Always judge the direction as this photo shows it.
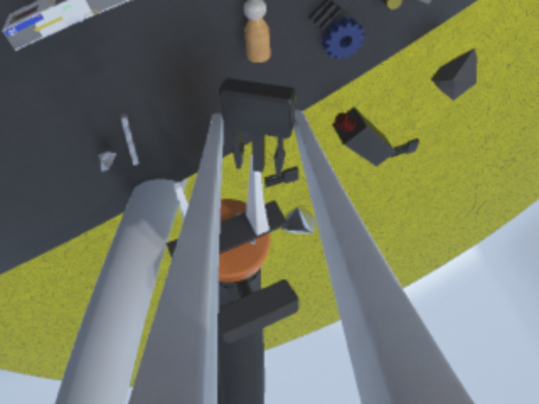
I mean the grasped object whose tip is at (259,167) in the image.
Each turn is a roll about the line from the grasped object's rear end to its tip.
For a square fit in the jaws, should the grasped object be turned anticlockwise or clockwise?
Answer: anticlockwise
